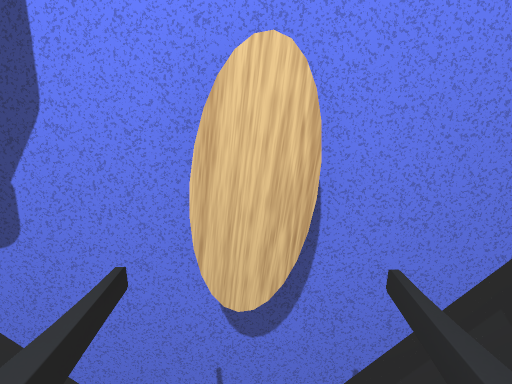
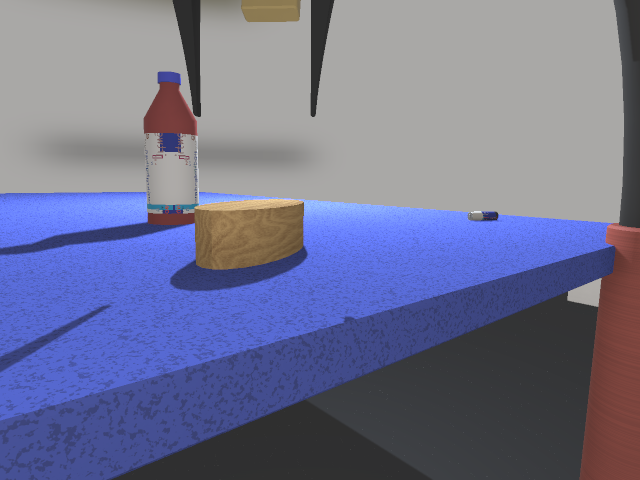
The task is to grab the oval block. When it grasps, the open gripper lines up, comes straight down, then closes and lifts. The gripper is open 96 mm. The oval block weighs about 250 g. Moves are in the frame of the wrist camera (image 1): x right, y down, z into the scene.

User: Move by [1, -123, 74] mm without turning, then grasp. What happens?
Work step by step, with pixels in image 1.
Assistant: Open fingertips: [180, 41] and [337, 41]
Their height above the table: 10 mm
Way in: clear.
The fingers overlap it by 32 mm from their tips.
They only catch its edge, so the first finger pushes it aside.
Answer: A finger catches its edge, and pushes it aside.

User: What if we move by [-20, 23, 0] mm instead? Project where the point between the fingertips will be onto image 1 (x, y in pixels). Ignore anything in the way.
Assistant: [202, 339]

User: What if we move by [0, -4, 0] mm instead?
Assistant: [256, 266]
